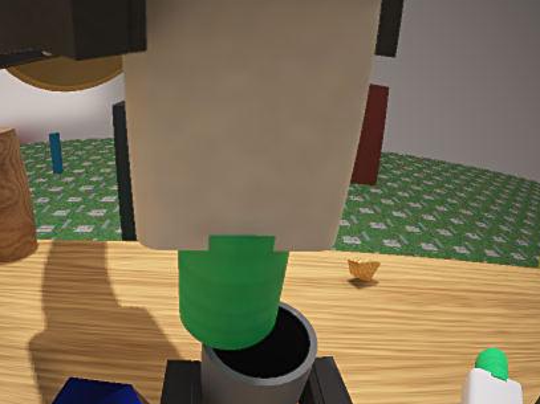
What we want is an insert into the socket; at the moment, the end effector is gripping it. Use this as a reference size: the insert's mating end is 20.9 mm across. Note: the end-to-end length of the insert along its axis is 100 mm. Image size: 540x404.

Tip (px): [227, 314]
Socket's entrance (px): [260, 336]
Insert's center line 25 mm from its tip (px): [236, 214]
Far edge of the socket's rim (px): [264, 301]
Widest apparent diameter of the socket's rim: 101 px
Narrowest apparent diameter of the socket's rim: 76 px
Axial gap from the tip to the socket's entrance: 2 mm
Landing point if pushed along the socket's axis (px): [226, 321]
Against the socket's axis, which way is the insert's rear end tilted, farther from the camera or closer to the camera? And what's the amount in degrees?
0°
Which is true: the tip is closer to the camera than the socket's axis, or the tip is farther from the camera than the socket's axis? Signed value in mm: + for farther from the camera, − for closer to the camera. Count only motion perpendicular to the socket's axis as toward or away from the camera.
+3
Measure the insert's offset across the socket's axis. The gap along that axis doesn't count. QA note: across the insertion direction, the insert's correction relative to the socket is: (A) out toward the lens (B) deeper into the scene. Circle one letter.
A
